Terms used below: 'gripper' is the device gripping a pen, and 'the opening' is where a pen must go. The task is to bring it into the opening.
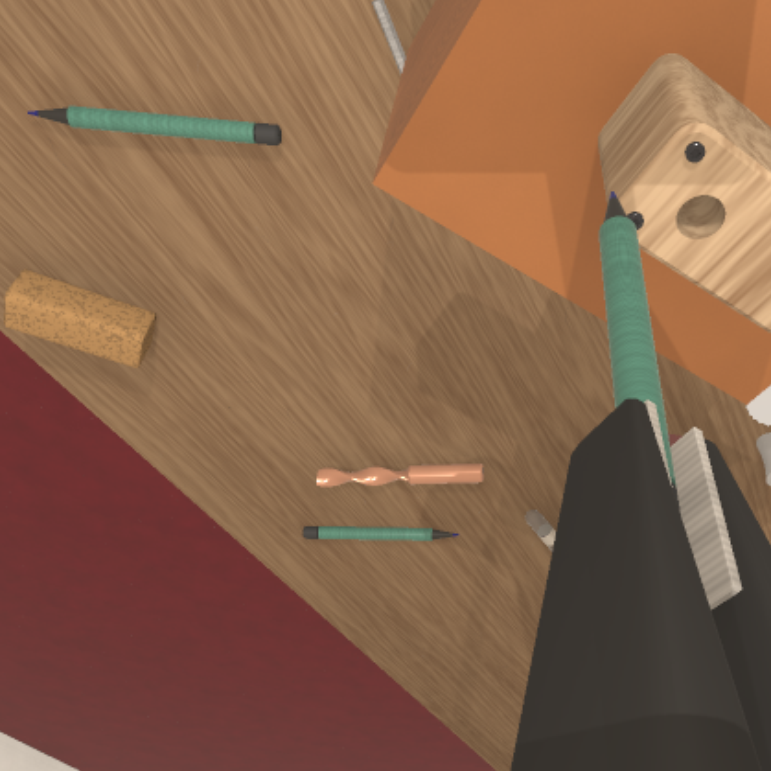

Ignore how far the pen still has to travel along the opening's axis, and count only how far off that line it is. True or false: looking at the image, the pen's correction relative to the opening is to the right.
True

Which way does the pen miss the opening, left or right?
left

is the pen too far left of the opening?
yes

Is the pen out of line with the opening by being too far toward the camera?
Yes

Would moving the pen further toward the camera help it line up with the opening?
No

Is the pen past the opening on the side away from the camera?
No
